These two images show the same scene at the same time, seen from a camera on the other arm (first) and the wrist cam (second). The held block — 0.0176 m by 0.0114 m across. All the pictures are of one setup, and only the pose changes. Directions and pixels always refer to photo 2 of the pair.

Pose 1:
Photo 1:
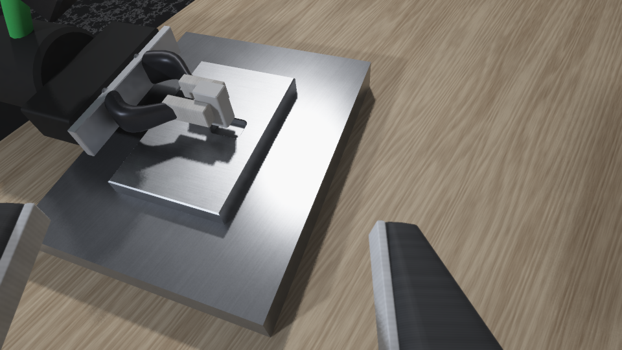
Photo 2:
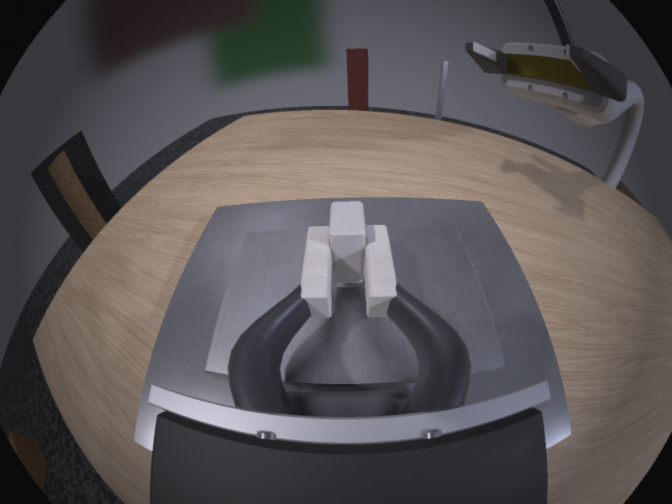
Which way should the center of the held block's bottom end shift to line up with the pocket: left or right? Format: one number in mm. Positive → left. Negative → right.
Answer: 0.0
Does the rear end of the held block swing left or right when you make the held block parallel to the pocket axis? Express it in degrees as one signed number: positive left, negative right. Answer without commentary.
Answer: 0
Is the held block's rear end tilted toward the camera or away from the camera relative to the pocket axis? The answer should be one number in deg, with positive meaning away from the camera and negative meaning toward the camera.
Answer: 0
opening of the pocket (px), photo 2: [348, 265]
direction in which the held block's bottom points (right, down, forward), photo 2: [0.05, 0.65, 0.76]

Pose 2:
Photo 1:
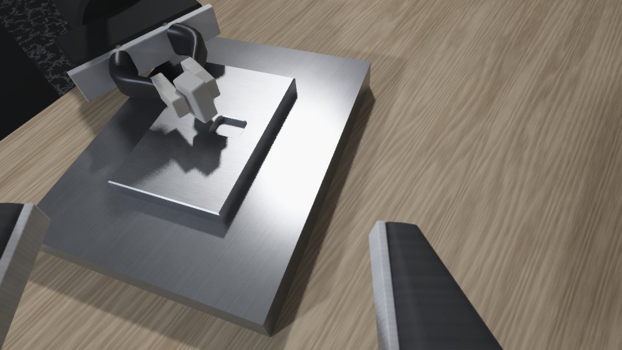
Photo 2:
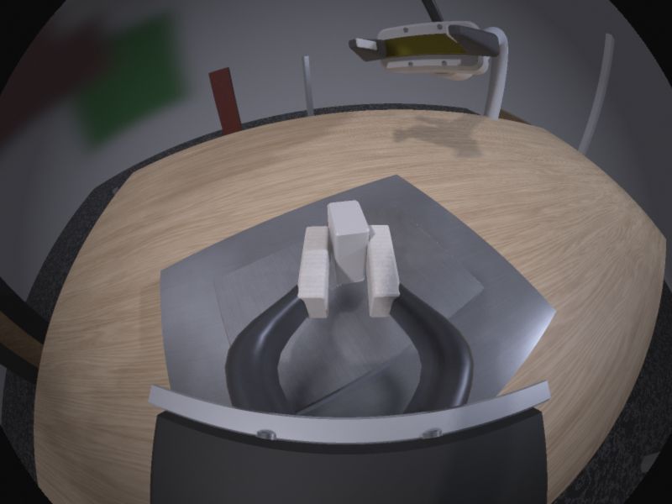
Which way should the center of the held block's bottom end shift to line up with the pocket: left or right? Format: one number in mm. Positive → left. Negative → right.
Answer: 8.8
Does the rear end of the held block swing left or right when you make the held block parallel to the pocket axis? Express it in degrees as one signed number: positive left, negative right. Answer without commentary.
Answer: 2
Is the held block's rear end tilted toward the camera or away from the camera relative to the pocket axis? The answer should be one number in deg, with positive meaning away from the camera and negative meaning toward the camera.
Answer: 1
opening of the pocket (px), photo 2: [326, 269]
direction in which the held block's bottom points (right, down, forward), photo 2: [0.02, 0.66, 0.75]

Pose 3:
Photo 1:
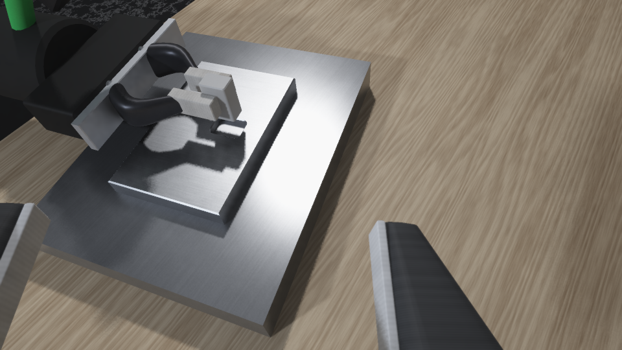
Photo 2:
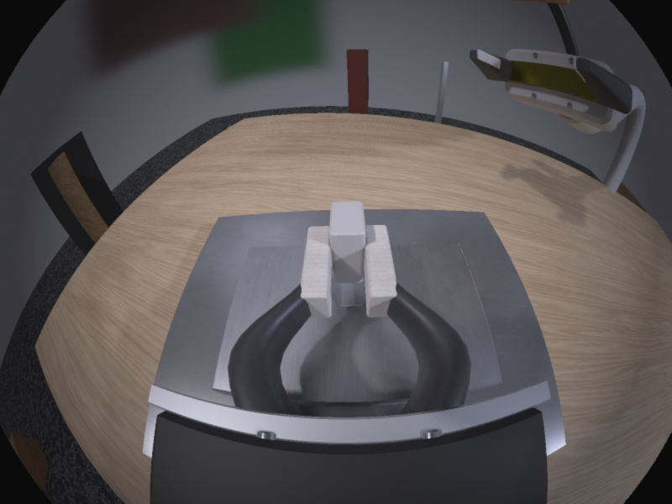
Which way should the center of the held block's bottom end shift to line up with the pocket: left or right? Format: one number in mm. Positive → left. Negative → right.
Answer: -1.3
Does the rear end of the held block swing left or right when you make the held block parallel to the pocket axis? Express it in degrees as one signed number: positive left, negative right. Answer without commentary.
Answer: 0
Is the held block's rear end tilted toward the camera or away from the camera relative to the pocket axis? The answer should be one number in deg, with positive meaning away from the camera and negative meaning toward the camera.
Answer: 0
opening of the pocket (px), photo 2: [351, 283]
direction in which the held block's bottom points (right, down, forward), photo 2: [0.05, 0.65, 0.76]
